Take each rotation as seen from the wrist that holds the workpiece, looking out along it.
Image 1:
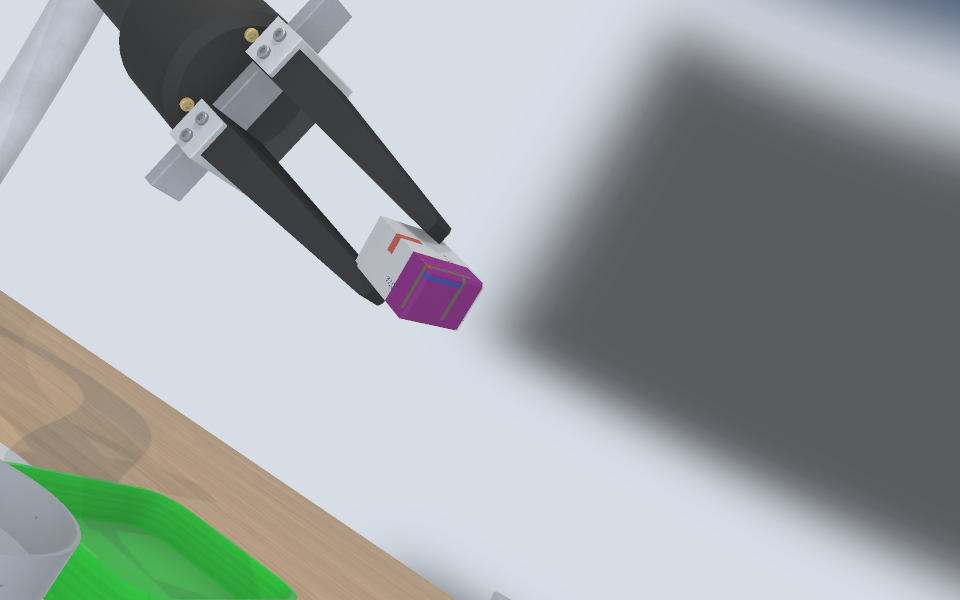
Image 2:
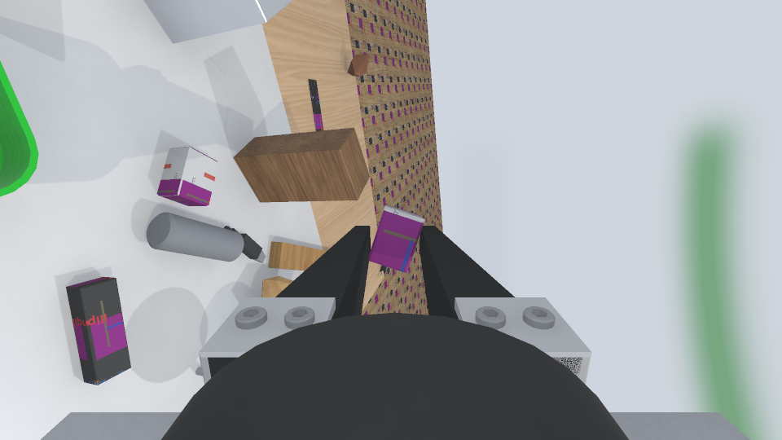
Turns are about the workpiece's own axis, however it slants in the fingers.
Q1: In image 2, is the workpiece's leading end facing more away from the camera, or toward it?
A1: Away

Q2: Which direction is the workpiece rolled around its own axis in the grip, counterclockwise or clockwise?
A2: Clockwise
